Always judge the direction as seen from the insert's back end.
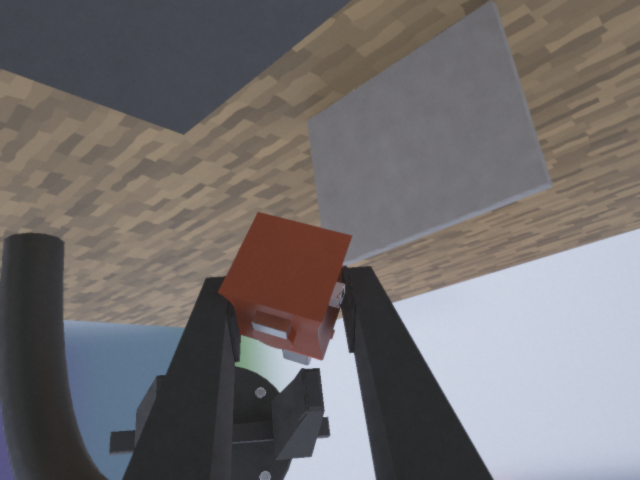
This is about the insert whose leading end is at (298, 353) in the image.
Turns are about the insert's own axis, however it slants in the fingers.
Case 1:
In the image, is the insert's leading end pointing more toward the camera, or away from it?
Away
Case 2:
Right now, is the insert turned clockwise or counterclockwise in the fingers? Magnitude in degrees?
23 degrees clockwise
